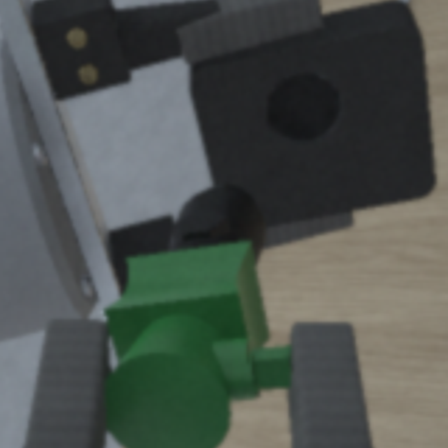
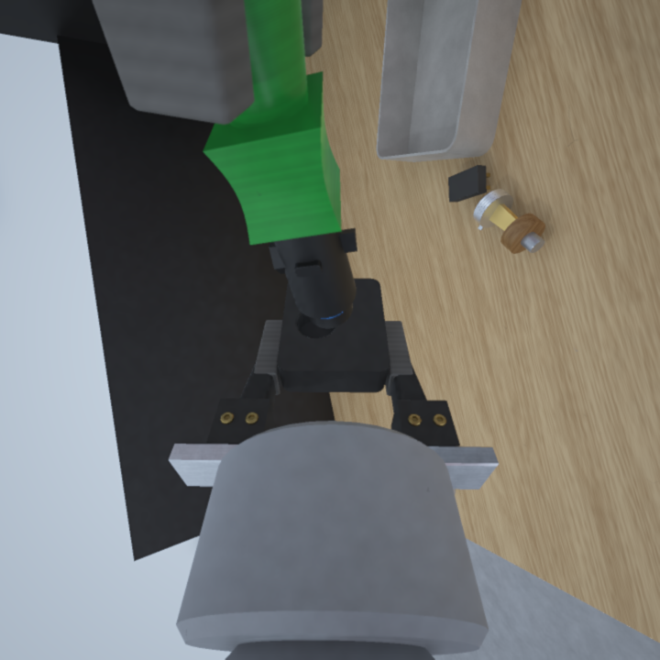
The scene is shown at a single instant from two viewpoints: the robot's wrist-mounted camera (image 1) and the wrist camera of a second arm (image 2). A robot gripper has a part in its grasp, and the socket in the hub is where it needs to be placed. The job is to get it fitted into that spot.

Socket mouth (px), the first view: [303, 109]
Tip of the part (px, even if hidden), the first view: [225, 214]
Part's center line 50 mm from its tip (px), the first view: [189, 333]
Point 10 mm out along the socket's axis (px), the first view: [307, 130]
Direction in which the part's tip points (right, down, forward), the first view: [0.14, -0.48, 0.86]
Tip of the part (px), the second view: [330, 310]
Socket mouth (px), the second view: [316, 322]
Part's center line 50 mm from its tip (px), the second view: [280, 148]
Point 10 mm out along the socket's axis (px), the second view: [315, 305]
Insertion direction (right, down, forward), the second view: [0.00, 0.63, 0.77]
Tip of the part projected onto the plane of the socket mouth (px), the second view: [330, 360]
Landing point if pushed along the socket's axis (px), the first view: [224, 150]
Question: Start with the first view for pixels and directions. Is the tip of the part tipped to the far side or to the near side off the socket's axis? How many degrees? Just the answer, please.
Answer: Far side, 10°
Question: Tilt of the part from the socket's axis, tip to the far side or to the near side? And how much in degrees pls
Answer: Far side, 10°
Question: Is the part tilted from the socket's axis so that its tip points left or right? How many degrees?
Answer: Right, 6°
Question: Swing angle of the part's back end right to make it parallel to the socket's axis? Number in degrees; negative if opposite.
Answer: 6
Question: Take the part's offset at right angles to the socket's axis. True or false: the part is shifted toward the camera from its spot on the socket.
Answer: False
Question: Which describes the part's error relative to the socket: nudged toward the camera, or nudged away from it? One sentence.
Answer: It's nudged away from the camera.
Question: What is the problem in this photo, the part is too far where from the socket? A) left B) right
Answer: A
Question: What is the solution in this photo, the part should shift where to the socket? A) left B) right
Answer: B
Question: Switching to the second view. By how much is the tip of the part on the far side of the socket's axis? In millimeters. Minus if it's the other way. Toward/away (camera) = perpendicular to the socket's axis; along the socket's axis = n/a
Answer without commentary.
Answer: -19.2
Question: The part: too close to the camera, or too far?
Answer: Too close
